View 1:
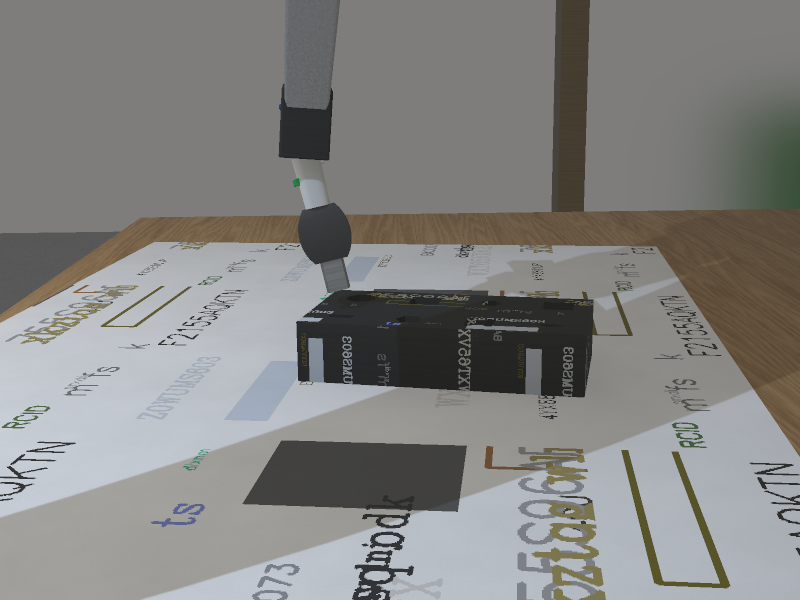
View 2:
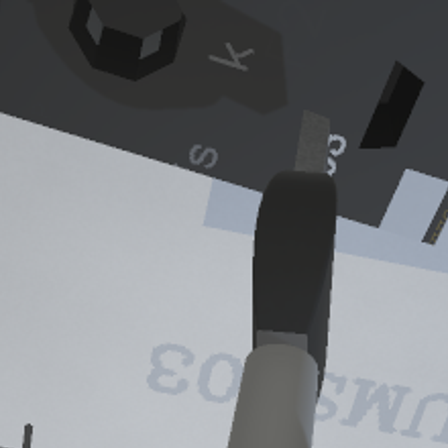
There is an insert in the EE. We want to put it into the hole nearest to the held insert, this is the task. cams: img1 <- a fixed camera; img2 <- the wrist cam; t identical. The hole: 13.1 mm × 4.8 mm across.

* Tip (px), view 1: [339, 290]
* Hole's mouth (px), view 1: [341, 316]
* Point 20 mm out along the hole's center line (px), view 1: [340, 273]
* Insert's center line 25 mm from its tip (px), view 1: [326, 238]
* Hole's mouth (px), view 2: [393, 110]
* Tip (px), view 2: [315, 145]
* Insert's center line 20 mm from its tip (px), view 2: [299, 252]
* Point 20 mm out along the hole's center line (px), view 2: [405, 181]
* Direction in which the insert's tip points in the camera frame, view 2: [0.14, -0.80, 0.58]
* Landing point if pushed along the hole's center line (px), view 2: [313, 111]
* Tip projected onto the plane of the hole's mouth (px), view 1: [339, 310]
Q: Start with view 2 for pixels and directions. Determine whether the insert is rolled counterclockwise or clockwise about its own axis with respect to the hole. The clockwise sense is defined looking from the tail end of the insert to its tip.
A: Counterclockwise
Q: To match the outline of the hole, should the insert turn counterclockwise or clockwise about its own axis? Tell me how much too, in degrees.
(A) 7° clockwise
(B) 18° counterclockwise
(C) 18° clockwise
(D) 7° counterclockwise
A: C
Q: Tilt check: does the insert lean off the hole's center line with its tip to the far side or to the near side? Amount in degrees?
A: Near side, 11°
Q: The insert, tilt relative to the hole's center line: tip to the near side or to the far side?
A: Near side
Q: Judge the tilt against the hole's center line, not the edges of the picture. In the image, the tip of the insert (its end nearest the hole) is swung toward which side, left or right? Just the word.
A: right
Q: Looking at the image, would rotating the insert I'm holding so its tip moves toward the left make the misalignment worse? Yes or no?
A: No
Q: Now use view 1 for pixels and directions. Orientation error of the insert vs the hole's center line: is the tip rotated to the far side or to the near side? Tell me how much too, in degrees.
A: Near side, 6°
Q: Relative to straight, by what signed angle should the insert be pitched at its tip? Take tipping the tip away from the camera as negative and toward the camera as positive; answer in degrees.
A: -6°
